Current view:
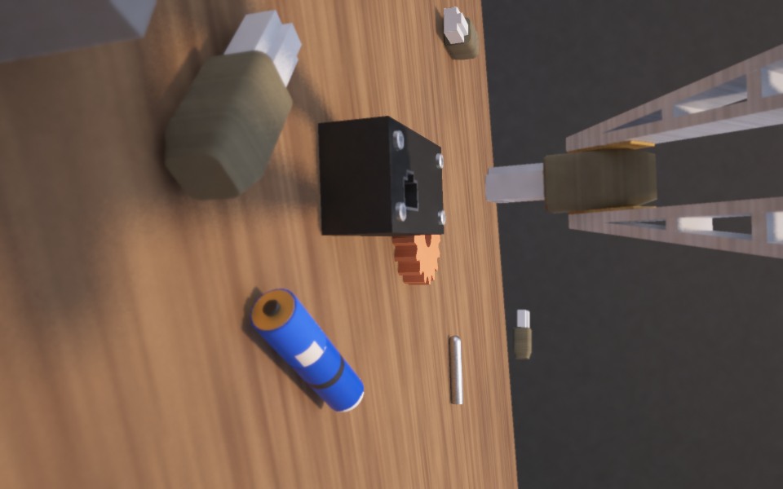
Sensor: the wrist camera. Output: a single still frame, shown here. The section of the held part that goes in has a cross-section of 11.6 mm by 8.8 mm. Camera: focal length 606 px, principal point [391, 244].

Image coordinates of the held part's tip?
[490, 189]
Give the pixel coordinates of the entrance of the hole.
[410, 194]
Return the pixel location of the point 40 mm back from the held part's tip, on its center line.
[654, 177]
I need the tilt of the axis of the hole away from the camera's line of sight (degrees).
73 degrees
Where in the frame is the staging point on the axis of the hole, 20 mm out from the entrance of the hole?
[481, 190]
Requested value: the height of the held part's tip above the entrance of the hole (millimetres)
22.7 mm
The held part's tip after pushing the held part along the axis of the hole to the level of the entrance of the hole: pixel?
[408, 194]
